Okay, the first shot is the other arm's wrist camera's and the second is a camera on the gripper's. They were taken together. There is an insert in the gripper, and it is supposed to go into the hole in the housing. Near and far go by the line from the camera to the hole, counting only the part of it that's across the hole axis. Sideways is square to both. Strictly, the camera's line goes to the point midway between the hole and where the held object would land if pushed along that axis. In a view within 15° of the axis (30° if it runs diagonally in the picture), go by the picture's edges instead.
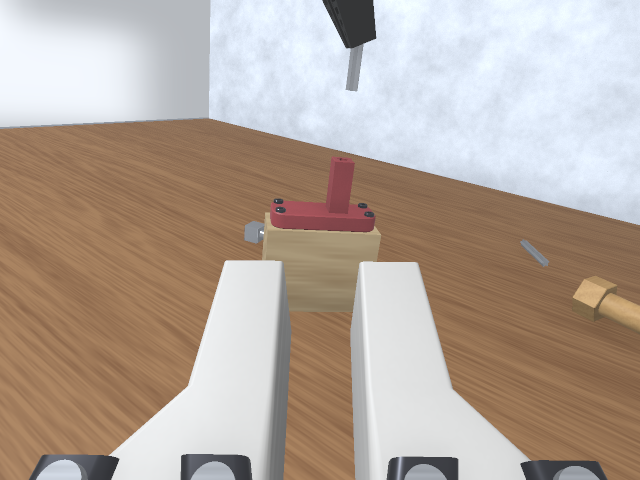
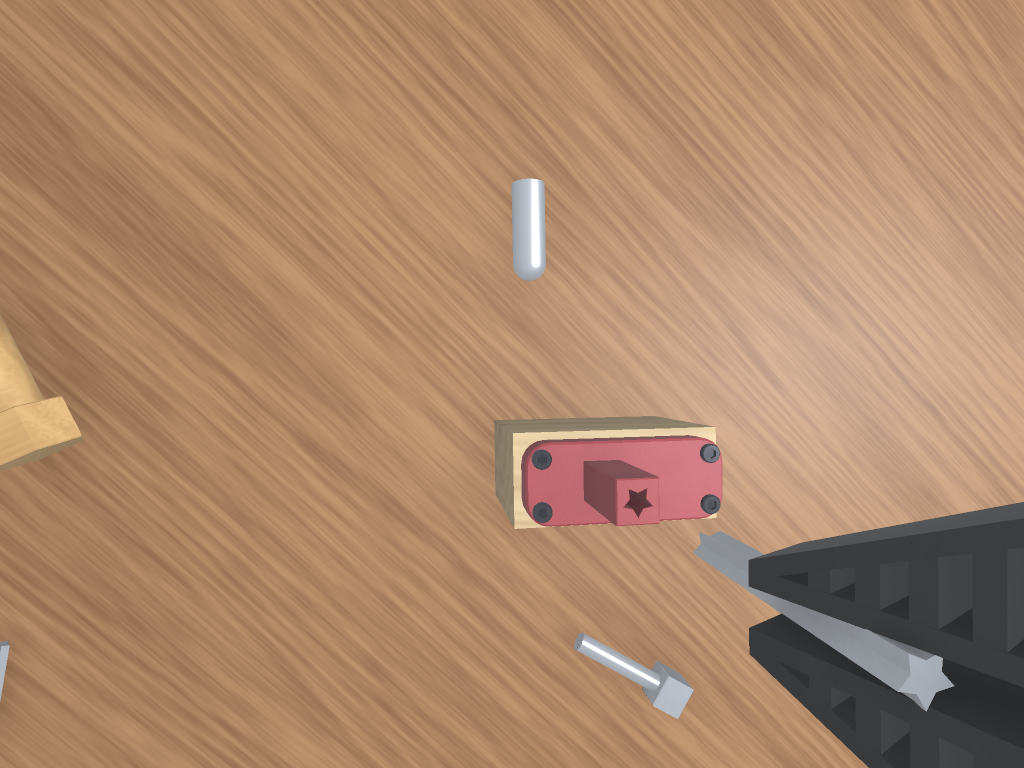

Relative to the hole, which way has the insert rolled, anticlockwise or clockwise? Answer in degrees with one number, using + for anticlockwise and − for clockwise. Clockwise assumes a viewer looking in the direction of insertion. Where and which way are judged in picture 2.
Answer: 0
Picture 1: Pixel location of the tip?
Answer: [351, 90]
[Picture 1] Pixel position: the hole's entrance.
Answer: [343, 159]
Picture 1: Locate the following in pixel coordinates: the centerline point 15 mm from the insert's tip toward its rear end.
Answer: [355, 65]
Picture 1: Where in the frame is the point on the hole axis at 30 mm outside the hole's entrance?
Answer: [349, 113]
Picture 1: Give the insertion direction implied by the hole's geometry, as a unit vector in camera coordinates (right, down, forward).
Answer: [-0.11, 0.92, 0.38]
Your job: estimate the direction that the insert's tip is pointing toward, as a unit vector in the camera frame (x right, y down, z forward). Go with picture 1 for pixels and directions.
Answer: [-0.11, 0.92, 0.38]
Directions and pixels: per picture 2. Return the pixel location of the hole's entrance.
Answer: [638, 501]
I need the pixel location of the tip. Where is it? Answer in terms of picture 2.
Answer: [709, 546]
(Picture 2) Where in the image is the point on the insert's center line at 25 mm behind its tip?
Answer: [778, 588]
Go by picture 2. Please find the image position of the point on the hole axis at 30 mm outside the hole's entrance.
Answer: [682, 528]
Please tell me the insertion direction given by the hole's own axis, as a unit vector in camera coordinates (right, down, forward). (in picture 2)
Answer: [-0.14, -0.01, 0.99]
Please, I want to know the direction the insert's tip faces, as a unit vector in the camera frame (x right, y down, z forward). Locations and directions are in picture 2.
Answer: [-0.14, -0.02, 0.99]
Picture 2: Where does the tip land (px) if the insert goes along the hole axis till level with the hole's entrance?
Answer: [637, 502]
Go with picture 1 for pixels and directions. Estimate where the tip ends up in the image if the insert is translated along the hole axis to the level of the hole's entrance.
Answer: [343, 159]
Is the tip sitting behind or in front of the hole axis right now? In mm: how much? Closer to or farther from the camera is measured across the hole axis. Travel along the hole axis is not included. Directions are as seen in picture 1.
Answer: 0.2 mm behind
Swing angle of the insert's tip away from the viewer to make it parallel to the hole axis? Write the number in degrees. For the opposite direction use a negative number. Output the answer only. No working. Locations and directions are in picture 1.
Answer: 0
